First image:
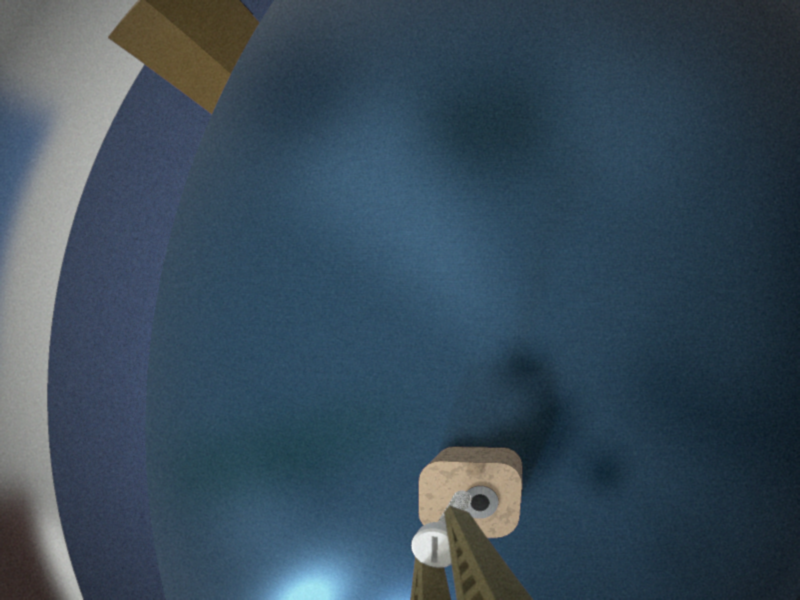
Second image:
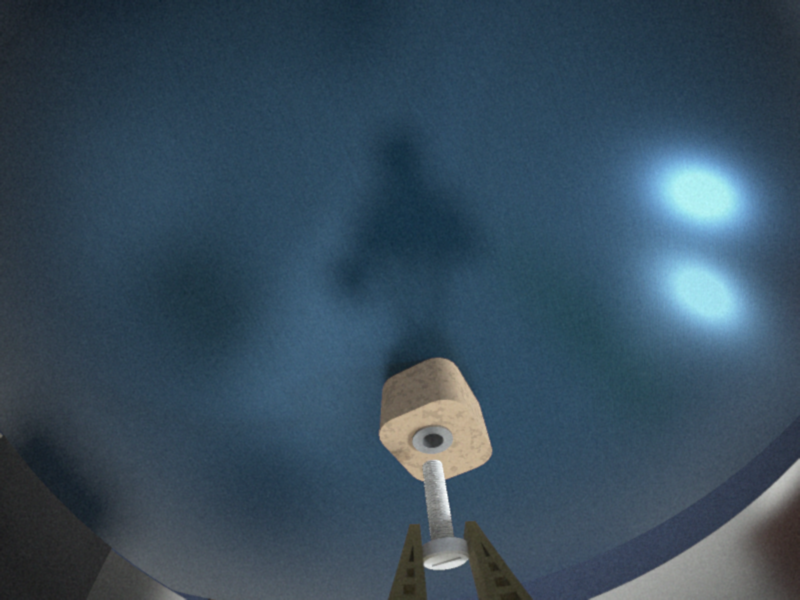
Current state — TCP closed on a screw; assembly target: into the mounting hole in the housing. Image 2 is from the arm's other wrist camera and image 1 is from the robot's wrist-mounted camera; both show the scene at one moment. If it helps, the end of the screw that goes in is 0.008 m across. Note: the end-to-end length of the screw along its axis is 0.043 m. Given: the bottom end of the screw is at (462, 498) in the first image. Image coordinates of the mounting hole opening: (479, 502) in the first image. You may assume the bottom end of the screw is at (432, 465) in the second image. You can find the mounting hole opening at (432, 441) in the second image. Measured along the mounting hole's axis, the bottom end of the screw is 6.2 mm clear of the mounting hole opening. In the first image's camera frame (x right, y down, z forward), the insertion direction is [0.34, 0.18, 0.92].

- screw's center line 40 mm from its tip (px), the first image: (436, 546)
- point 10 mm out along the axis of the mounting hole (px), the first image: (476, 511)
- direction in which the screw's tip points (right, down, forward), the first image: [0.36, 0.15, 0.92]
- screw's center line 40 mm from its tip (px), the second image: (444, 555)
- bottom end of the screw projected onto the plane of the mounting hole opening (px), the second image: (431, 454)
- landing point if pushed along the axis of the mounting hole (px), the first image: (464, 493)

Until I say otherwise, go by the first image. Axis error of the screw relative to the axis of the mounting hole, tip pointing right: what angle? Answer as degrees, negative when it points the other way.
0

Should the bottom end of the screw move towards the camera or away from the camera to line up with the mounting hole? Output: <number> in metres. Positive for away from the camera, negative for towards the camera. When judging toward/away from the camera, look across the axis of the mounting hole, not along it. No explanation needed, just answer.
0.0020

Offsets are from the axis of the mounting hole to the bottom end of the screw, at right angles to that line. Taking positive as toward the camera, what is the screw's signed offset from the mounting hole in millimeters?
+2.0 mm

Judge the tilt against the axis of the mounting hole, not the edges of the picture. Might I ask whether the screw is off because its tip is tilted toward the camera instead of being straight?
Yes
